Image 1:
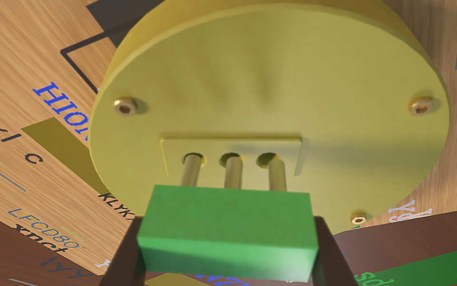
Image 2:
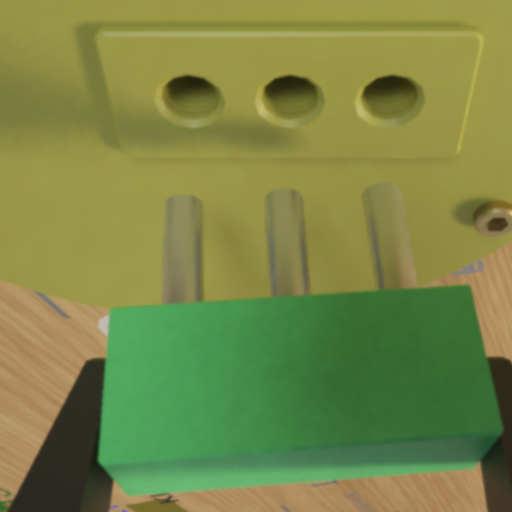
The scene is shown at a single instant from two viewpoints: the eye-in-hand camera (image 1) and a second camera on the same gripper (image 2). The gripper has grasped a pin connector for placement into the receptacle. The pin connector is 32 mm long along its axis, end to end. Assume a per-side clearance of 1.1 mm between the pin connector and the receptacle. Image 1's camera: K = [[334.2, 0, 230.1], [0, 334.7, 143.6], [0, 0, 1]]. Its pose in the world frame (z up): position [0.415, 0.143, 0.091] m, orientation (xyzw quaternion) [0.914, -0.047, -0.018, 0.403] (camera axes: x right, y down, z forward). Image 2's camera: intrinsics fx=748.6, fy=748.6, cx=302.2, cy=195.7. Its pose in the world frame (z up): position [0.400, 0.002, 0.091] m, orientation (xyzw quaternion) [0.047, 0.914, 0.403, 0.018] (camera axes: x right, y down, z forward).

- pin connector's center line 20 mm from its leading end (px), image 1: [230, 218]
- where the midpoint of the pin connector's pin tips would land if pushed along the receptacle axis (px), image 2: [283, 153]
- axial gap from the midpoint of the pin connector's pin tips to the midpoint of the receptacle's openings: 7.9 mm
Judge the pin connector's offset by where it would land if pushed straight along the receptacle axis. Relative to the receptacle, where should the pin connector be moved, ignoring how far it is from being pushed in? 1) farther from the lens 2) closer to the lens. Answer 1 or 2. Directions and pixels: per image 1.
1
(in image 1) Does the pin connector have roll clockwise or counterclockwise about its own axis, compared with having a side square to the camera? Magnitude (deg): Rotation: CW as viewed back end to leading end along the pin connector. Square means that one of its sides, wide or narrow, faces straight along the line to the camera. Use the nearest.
3 deg counterclockwise
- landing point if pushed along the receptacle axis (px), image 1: [234, 142]
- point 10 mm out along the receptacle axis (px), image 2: [289, 160]
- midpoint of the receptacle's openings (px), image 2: [289, 101]
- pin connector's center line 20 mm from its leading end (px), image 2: [294, 355]
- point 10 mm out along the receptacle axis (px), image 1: [231, 186]
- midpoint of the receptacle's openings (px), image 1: [231, 160]
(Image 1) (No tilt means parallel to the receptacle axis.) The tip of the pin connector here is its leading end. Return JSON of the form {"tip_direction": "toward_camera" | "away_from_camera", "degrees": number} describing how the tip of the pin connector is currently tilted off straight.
{"tip_direction": "away_from_camera", "degrees": 9}
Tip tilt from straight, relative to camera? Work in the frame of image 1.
9° away from the camera.
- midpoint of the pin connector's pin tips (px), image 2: [283, 199]
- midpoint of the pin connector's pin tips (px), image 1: [234, 162]
